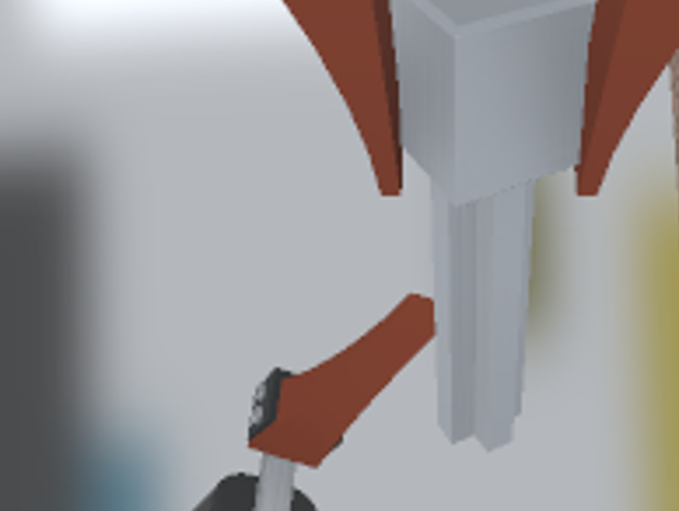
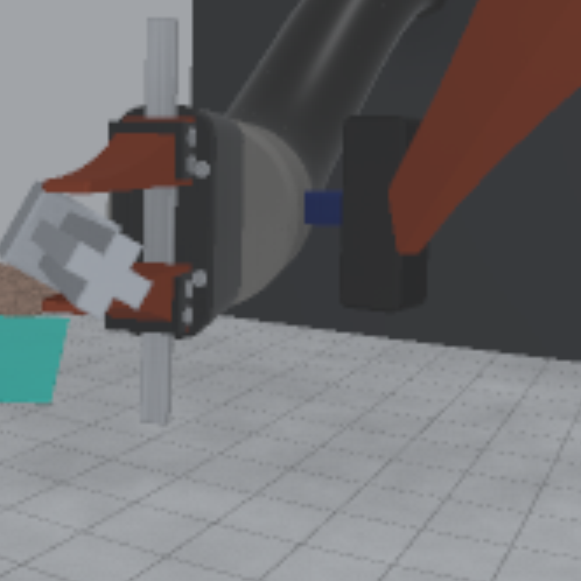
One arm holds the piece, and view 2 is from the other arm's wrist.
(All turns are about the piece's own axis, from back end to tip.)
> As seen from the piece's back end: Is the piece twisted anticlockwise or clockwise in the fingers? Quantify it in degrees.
anticlockwise, 29°
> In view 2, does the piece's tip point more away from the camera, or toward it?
toward
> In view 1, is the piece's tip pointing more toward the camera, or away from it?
away
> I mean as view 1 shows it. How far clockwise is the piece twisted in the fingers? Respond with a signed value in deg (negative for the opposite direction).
-29
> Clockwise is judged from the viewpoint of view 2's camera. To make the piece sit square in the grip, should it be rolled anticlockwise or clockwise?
anticlockwise
